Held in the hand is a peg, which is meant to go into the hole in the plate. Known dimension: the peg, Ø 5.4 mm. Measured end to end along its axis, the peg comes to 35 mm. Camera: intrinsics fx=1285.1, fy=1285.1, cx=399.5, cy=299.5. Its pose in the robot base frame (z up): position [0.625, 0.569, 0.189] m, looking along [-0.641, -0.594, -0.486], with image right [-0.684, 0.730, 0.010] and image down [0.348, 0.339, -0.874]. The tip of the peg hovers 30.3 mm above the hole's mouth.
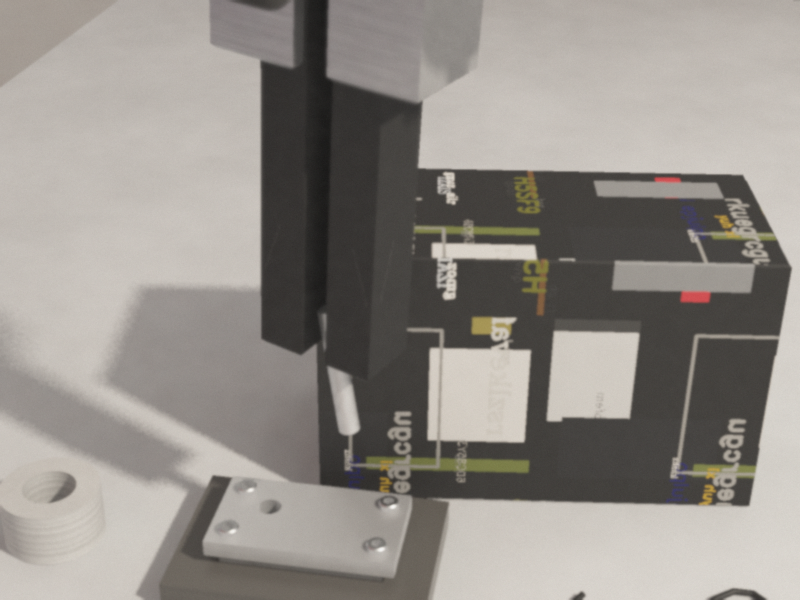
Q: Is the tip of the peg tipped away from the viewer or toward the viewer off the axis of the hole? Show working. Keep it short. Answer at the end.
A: If it were straight, the peg would be seen about 55° from end-on
It's seen about 63° from end-on
Its rear end leans 63 - 55 = 8° away from the viewer, so its tip points toward the viewer
Final answer: Toward
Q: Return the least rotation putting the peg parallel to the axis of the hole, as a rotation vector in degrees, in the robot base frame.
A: [-11, -1, 0]
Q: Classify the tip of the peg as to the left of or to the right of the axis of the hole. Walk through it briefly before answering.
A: Tip at (349, 430), hole at (269, 506)
Gap along the axis ≈ 30.3 mm
Pushed straight in, it lands at (350, 523)
Its miss has a component of 80.5 px to the right
Scale that way ≈ 3.68 px/mm
Offset = 80.5 / 3.68 = 21.9 mm
Final answer: Right
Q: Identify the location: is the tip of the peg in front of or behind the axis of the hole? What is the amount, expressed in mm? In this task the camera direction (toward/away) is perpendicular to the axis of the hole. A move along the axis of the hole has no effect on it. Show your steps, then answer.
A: Tip at (349, 430), hole at (269, 506)
Gap along the axis ≈ 30.3 mm
Pushed straight in, it lands at (350, 523)
Its miss has a component of 19.9 px toward the viewer
Scale that way ≈ 2.31 px/mm
Offset = 19.9 / 2.31 = 8.6 mm
Final answer: In front, 8.6 mm
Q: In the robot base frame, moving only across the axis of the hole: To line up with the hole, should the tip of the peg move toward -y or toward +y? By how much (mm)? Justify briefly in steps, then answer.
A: Move to the right ≈ -21.9 mm, along [-0.74, 0.67, 0.00]
Move away from the viewer ≈ 8.6 mm, along [-0.67, -0.74, 0.00]
y: -21.9 × 0.67 + 8.6 × -0.74 = -21.0 mm
Final answer: -y, 21.0 mm
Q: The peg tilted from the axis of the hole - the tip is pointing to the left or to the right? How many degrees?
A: Right, 8°
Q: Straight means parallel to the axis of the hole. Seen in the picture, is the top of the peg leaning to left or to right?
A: left
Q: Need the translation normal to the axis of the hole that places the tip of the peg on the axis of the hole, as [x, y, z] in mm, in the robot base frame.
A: [10.4, -21.1, 0.0]
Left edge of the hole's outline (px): (258, 507)
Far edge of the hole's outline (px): (269, 499)
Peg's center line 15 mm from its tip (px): (340, 379)
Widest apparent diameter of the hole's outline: 23 px
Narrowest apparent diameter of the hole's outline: 14 px
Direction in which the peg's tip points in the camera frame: [0.14, 0.92, 0.37]
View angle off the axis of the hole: 52°
